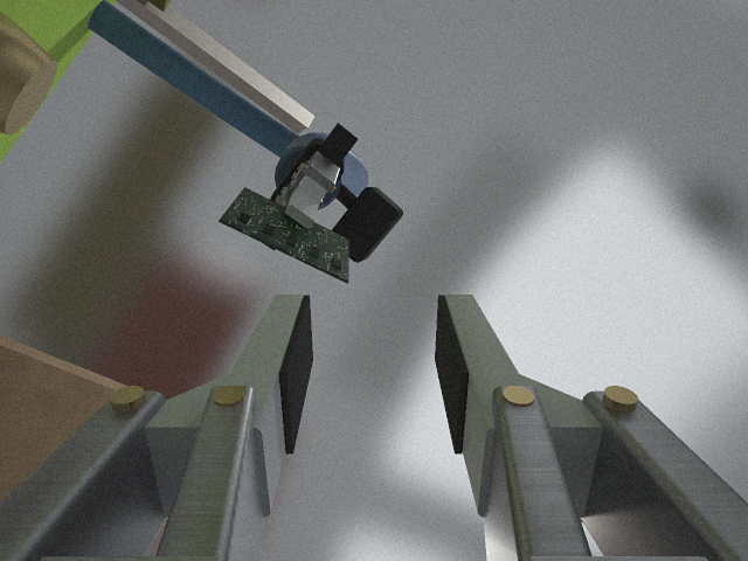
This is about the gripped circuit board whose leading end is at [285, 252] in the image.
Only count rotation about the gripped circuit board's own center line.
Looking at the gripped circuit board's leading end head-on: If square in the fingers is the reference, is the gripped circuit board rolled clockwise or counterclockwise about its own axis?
counterclockwise
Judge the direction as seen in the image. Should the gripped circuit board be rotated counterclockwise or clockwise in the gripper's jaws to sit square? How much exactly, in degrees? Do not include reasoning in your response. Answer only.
clockwise, 9°
